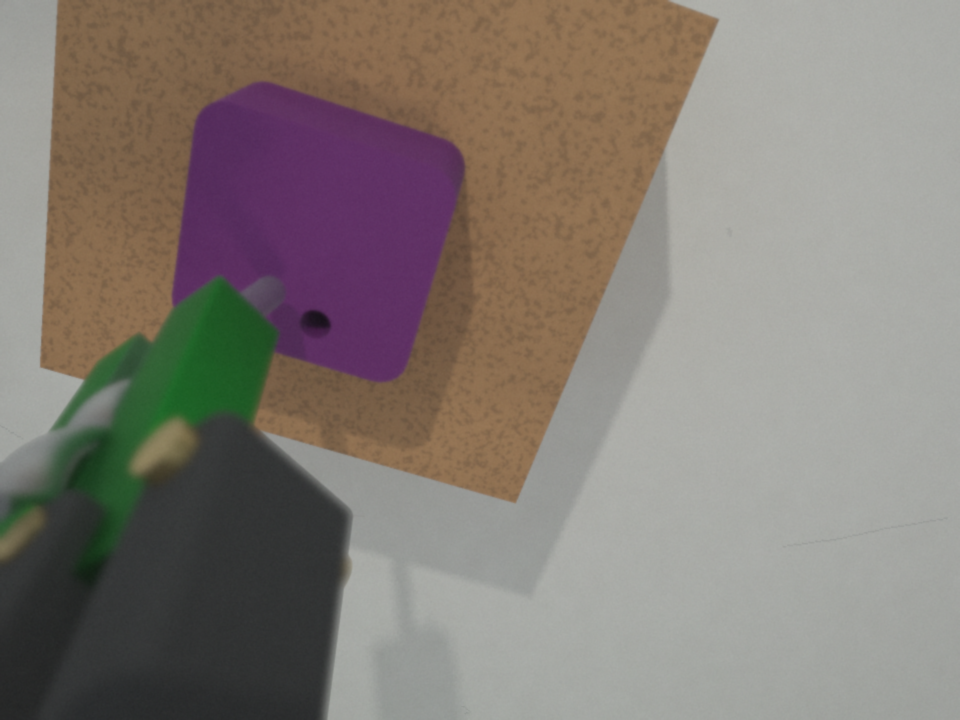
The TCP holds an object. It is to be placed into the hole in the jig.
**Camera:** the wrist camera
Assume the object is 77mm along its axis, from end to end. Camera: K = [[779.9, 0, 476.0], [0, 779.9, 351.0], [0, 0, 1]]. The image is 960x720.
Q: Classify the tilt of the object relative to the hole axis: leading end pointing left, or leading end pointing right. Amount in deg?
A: Left, 2°
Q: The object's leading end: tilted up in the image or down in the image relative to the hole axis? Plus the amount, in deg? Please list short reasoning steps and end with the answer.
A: Leading end at [271, 290]
50 mm back along its center line: [141, 392]
If it were straight, that would be at [141, 461]
The difference has a component of 67.4 px up in the image
At about 7.79 px/mm, that's 67.4 / 7.79 = 8.7 mm
Its back end leans asin(8.7 / 50) = 10° that way, so its leading end points down in the image
Answer: Down, 10°
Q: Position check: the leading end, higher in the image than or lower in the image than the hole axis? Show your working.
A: Leading end at [271, 290], hole at [315, 324]
Gap along the axis ≈ 5.5 mm
Pushed straight in, it lands at [280, 278]
Its miss has a component of 45.3 px up in the image
Scale that way ≈ 5.17 px/mm
Offset = 45.3 / 5.17 = 8.8 mm
Answer: Higher
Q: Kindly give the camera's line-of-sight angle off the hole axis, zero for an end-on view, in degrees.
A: 29°
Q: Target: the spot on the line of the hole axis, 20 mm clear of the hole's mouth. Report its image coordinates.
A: [284, 378]
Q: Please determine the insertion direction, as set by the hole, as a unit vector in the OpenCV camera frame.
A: [0.06, -0.46, 0.89]
